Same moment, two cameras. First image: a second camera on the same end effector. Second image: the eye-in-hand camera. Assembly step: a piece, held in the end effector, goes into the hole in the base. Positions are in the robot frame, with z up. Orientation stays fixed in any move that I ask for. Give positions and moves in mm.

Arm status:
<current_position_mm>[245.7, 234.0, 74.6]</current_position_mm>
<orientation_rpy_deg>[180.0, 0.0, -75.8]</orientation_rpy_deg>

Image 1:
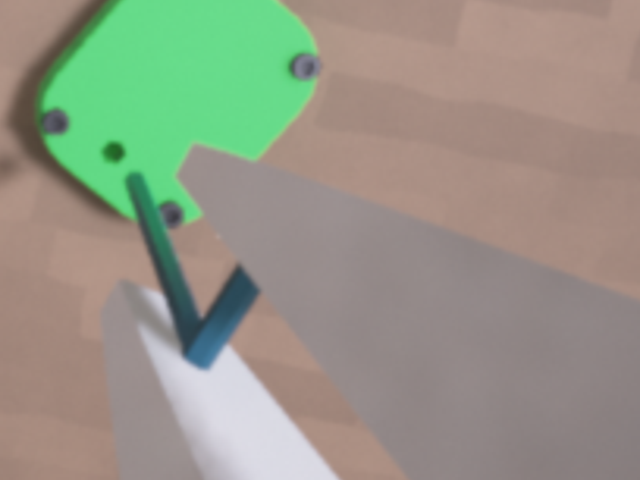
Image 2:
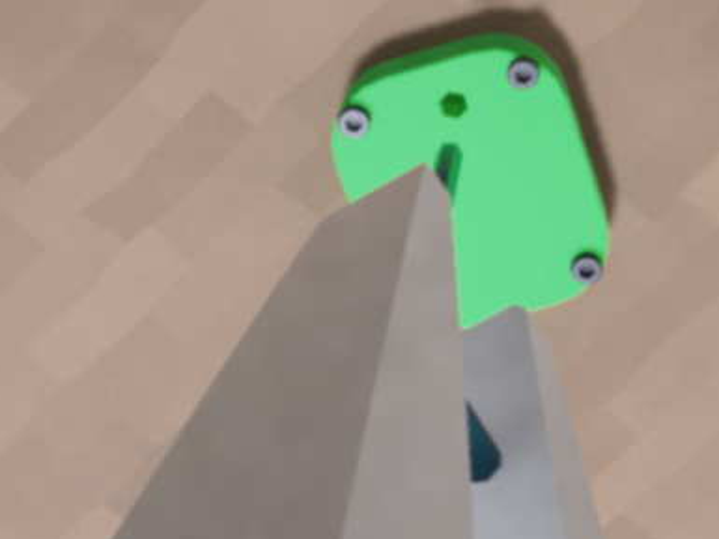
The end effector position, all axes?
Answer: [245.7, 234.0, 74.6]
